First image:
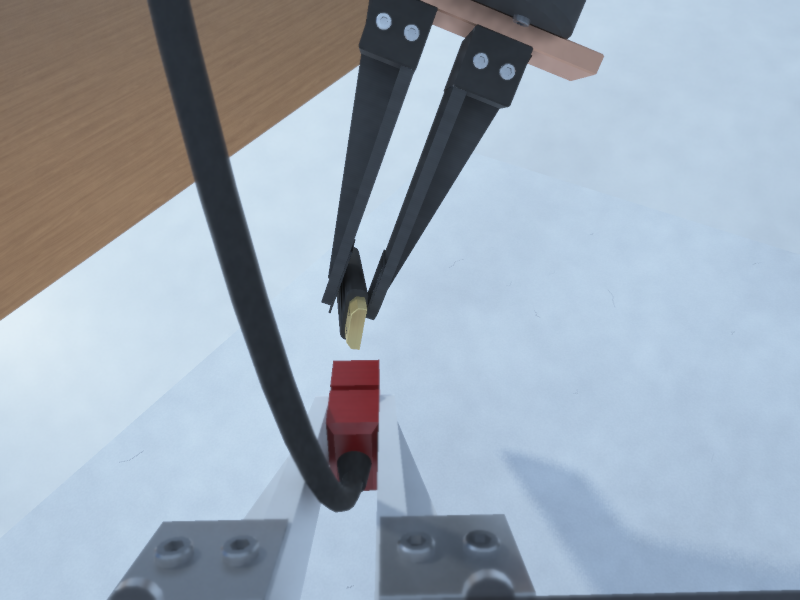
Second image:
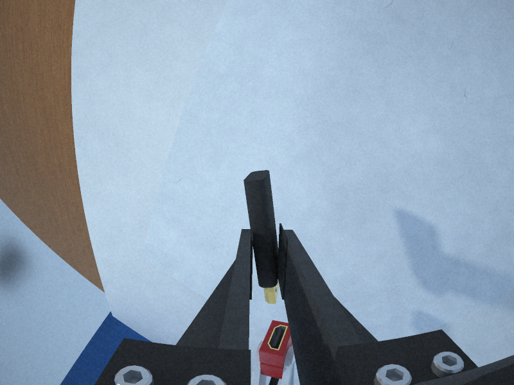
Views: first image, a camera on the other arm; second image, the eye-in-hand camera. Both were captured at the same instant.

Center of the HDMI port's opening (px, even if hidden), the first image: [358, 391]
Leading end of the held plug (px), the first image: [356, 329]
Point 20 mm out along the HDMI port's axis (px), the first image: [360, 346]
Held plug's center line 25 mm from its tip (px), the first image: [351, 295]
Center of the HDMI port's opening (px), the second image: [277, 336]
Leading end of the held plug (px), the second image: [272, 294]
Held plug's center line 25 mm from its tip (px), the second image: [265, 240]
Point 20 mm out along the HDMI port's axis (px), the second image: [276, 308]
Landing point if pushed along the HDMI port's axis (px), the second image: [274, 336]
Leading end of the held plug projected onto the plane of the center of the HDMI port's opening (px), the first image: [351, 391]
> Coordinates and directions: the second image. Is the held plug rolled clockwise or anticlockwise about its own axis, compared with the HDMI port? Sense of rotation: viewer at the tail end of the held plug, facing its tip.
Anticlockwise
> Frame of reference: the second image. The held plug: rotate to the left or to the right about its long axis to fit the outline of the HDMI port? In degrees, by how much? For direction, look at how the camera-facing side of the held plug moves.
11.3° left
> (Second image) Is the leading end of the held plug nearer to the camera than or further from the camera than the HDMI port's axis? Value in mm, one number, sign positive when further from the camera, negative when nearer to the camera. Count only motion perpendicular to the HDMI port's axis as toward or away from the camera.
0.3
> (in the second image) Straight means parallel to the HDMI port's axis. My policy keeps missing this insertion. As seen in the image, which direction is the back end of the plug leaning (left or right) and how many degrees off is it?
Left, 3.9 degrees
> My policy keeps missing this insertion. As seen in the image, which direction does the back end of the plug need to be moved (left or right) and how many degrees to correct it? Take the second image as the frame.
Right, 3.9 degrees
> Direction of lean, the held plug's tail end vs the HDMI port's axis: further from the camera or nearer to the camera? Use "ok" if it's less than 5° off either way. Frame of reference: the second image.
Further
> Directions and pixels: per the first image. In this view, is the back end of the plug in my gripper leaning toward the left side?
Yes
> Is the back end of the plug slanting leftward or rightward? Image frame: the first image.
It slants leftward.
